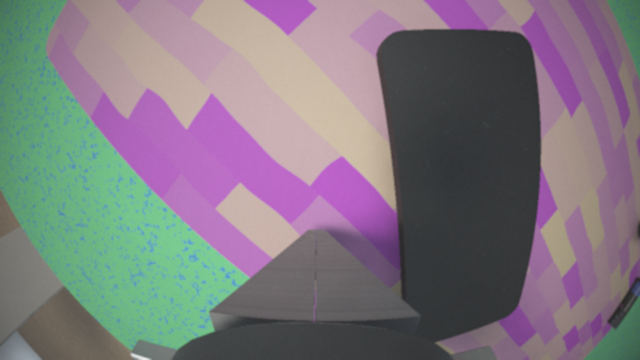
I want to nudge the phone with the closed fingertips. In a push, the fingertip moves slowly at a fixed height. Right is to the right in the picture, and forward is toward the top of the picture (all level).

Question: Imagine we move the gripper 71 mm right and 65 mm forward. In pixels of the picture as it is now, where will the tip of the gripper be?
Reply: (482, 98)

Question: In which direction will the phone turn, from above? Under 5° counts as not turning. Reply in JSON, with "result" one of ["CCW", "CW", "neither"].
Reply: {"result": "CW"}

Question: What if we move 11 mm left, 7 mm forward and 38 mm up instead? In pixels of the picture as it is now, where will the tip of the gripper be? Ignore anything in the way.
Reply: (276, 285)

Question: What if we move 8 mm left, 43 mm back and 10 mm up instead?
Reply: (300, 333)

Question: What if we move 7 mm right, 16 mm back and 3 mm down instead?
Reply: (330, 272)

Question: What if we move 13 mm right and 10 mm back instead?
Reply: (345, 264)
